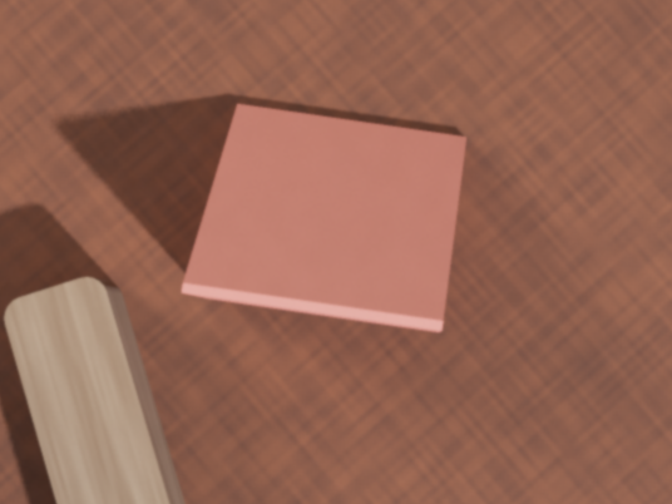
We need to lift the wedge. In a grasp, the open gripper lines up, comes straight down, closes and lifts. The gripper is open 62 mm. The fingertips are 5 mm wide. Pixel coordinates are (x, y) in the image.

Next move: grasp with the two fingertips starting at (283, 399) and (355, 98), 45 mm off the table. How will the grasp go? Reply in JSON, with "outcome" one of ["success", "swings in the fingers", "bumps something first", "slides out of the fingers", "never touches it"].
{"outcome": "never touches it"}
